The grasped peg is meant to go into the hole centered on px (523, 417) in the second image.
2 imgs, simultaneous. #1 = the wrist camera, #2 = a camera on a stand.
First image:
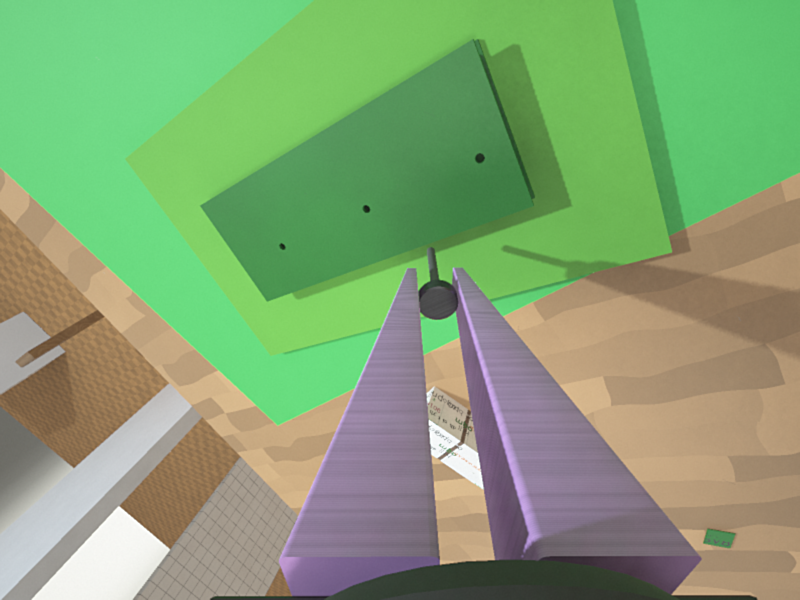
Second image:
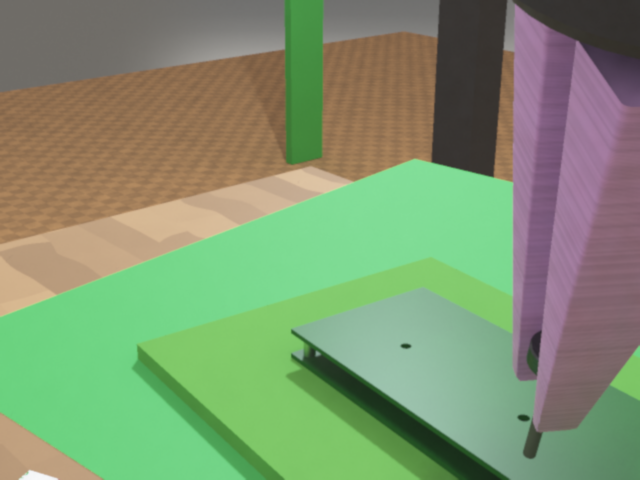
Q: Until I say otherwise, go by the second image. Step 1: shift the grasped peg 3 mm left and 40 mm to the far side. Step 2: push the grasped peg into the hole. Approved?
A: Not yet. Tilt the grasped peg's rear end 6 degrees left and 17 degrees to the far side, pivoting on its tip. Then make that move, and push it straight in.
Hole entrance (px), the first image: [366, 209]
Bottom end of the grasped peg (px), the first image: [430, 250]
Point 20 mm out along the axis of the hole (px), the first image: [350, 223]
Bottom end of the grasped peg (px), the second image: [529, 454]
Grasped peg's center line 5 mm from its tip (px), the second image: [532, 443]
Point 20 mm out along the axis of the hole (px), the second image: [528, 367]
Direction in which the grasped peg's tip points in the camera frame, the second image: [-0.03, 0.76, 0.64]
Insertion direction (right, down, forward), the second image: [0.00, 0.93, 0.38]
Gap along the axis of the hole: 13 mm
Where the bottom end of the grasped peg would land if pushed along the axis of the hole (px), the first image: [437, 240]
